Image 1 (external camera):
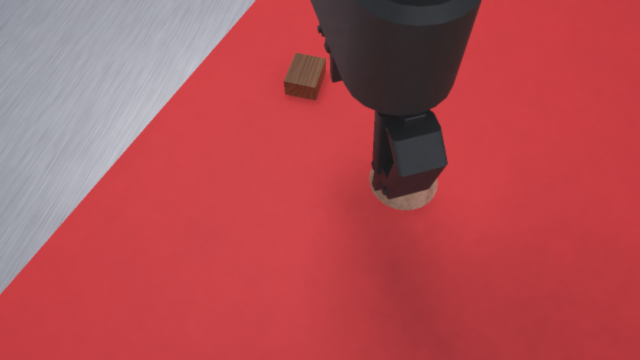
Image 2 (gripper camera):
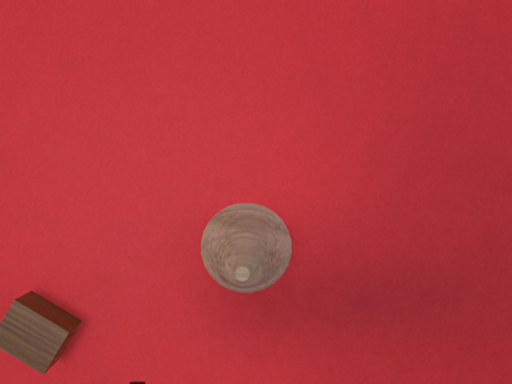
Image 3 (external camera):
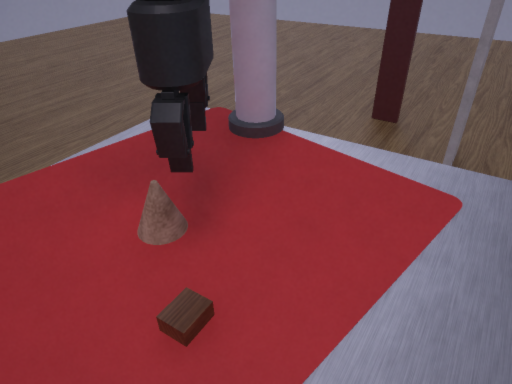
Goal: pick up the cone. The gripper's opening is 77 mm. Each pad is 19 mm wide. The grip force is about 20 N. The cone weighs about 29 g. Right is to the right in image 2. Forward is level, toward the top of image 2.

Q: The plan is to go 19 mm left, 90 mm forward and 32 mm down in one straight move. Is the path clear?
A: Yes
